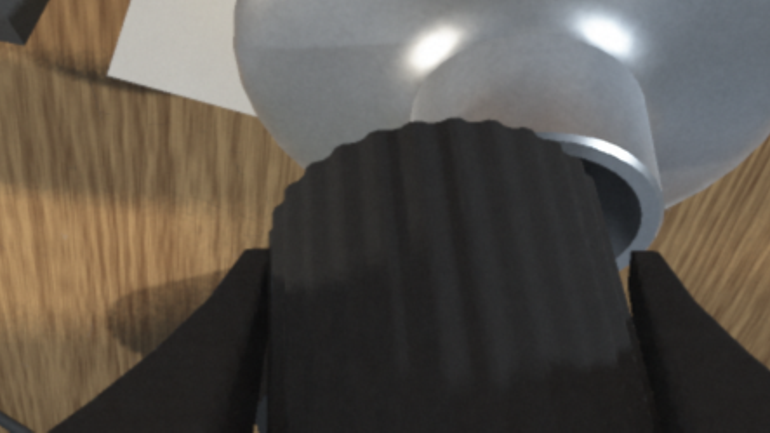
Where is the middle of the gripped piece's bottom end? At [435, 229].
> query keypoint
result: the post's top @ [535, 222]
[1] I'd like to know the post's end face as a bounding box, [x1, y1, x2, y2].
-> [412, 139, 659, 293]

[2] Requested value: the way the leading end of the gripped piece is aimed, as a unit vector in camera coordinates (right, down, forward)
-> [-0.11, -0.62, 0.77]

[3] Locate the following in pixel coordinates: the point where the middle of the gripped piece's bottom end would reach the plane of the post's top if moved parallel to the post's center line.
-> [436, 182]

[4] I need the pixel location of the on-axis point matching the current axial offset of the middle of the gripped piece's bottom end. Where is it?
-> [539, 269]

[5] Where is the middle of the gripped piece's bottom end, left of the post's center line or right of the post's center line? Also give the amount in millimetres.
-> 9.5 mm left

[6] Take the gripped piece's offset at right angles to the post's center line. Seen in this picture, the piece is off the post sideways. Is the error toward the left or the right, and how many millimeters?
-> Toward the left, 9.5 mm

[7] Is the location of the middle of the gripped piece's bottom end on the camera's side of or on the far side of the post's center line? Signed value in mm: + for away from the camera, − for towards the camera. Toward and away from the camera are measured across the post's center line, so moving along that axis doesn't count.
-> -6.5

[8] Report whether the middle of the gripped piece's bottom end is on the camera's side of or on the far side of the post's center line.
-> Camera's side

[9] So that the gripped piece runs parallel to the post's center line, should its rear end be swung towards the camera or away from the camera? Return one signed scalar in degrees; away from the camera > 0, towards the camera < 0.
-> -1
